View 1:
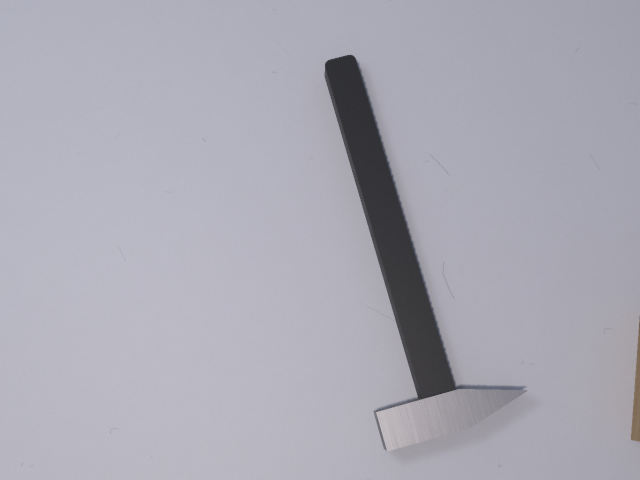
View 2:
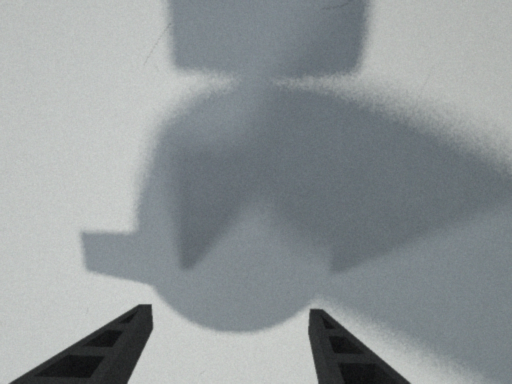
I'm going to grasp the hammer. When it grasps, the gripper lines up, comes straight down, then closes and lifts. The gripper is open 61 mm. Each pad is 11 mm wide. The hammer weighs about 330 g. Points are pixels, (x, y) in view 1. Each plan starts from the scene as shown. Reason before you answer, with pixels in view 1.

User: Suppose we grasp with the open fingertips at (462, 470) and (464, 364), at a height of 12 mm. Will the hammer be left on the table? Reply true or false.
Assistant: Way in: clear.
The fingers overlap it by 11 mm from their tips.
Width at the pads: 23 mm
Once gripped, the pads press on it about 10° from head-on.
Weight: about 330 g
Center of mass: (430, 386), 24 mm horizontally from the middle of where it's gripped
The pads can hold that.
Answer: false

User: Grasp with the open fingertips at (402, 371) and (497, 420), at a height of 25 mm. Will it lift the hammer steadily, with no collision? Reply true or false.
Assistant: Way in: clear.
Between the pads: nothing. They close 3 mm short of it.
Answer: false

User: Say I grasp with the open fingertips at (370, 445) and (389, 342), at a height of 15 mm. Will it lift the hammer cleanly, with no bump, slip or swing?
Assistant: Way in: clear.
The fingers overlap it by 8 mm from their tips.
They meet a corner or a slope.
That's too steep for friction to hold.
Answer: No.

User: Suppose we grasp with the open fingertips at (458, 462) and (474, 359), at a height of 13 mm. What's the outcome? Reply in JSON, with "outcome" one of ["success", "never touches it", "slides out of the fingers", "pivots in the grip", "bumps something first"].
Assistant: Way in: clear.
The fingers overlap it by 10 mm from their tips.
Width at the pads: 26 mm
Once gripped, the pads press on it about 10° from head-on.
Weight: about 330 g
Center of mass: (430, 386), 25 mm horizontally from the middle of where it's gripped
The pads can hold that.
Answer: {"outcome": "success"}
